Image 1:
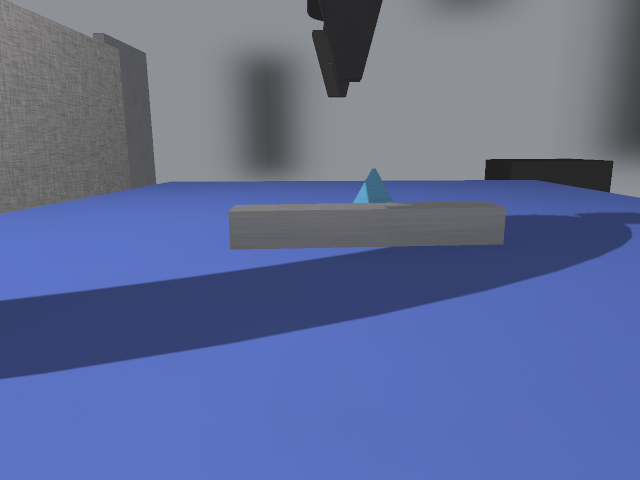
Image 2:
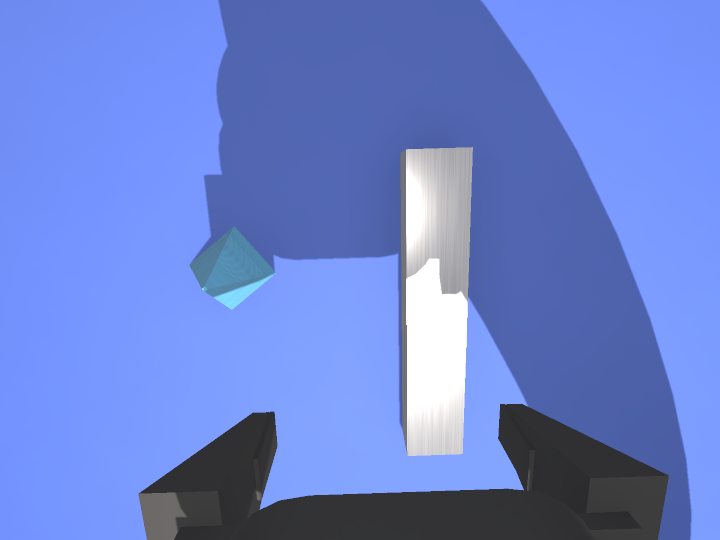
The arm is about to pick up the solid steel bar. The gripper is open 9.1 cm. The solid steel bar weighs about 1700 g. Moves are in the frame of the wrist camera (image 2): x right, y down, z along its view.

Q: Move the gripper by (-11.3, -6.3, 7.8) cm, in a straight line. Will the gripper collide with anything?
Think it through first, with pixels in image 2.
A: Path of the gripper's tip: (387, 424) to (193, 270)
Height above the table: 11.7 cm to 2.5 cm
Nothing is in the way.
Answer: No.

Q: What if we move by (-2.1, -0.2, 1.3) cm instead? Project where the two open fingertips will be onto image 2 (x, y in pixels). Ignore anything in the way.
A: (235, 412) and (441, 405)
